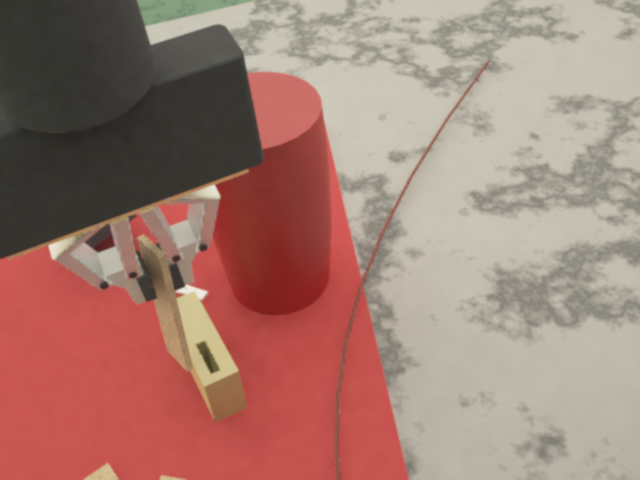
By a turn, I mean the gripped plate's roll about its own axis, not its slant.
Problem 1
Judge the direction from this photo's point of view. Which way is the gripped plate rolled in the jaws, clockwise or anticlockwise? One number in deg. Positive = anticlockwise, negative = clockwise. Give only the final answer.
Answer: +17
